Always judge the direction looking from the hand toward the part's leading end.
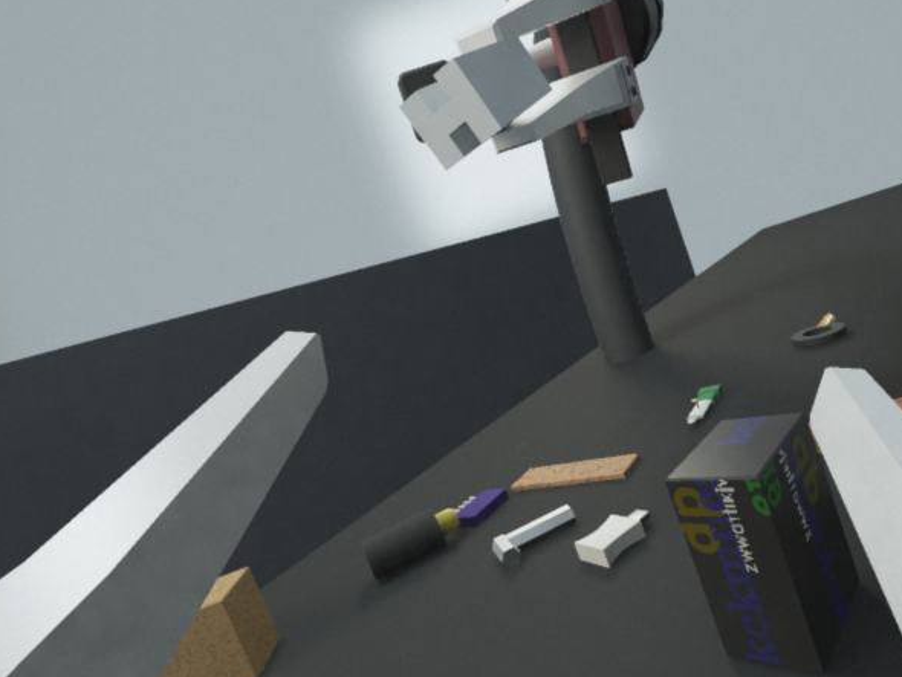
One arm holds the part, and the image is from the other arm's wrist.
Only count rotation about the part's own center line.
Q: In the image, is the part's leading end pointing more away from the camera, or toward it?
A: toward

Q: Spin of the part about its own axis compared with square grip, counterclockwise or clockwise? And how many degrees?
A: clockwise, 16.8°
